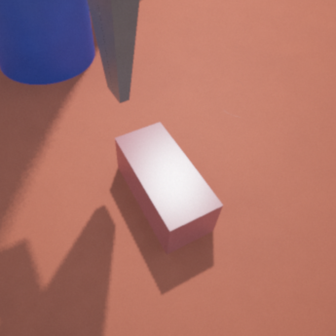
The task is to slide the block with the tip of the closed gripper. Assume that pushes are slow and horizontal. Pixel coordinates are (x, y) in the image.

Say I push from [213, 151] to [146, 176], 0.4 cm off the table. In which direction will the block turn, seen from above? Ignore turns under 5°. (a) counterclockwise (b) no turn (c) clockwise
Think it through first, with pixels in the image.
In the image, it goes mostly left.
The center of mass is at [163, 183]. Projected to the push's height, it's at [162, 192].
The push's line passes above the center of mass.
Pushing left, above the center of mass, turns it counterclockwise.
Answer: a
